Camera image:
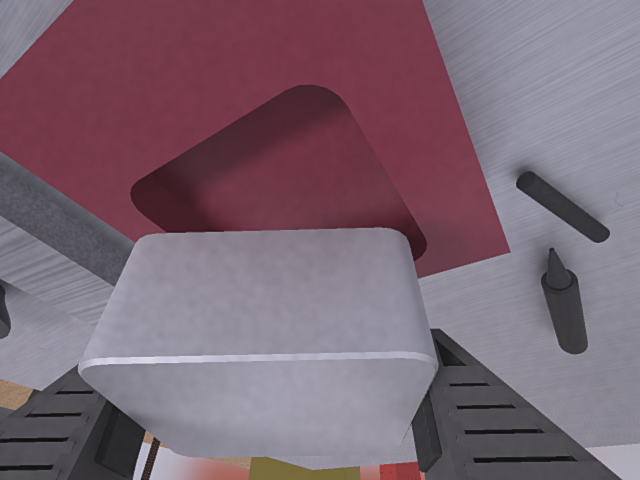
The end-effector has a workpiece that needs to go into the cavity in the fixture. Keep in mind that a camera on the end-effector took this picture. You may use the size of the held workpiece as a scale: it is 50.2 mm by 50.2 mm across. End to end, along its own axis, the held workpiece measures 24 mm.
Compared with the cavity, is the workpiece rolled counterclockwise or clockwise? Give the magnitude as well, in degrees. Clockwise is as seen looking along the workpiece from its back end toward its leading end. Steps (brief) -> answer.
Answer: Across its leading end, its midline runs from (174, 310) to (392, 305)
Matched to the cavity, that would run from (203, 336) to (383, 271)
So it's rolled about 30° clockwise
Final answer: 30° clockwise
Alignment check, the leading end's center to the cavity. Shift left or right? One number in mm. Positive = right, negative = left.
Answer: -1.9
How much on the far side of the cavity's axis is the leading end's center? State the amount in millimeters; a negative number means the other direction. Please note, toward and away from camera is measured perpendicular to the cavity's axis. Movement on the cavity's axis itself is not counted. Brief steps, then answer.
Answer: Leading end at (283, 307), cavity at (285, 226)
Gap along the axis ≈ 16.4 mm
Pushed straight in, it lands at (290, 251)
Its miss has a component of 23.4 px away from the camera
Scale that way ≈ 2.67 px/mm
Offset = 23.4 / 2.67 = 8.8 mm
Final answer: +8.8
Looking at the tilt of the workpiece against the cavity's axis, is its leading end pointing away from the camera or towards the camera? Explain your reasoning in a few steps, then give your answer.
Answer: If it were straight, the workpiece would be seen about 60° from end-on
It's seen about 57° from end-on
Its back end leans 60 - 57 = 3° towards the camera, so its leading end points away from the camera
Final answer: away
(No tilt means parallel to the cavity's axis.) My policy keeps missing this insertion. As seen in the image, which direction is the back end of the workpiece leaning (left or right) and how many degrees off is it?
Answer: Right, 3 degrees
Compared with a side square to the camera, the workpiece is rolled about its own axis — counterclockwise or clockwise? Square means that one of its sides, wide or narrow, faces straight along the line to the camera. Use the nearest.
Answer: counterclockwise
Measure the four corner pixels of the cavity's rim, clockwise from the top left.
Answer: (115, 194), (324, 66), (435, 255), (266, 307)
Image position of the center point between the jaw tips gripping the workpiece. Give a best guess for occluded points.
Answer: (280, 345)
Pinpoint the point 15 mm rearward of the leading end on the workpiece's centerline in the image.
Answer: (278, 373)
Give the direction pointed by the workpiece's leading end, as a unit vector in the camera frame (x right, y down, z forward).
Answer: [-0.01, -0.73, 0.69]
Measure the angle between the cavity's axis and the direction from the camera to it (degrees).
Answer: 47
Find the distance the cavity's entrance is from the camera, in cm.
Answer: 8.5 cm
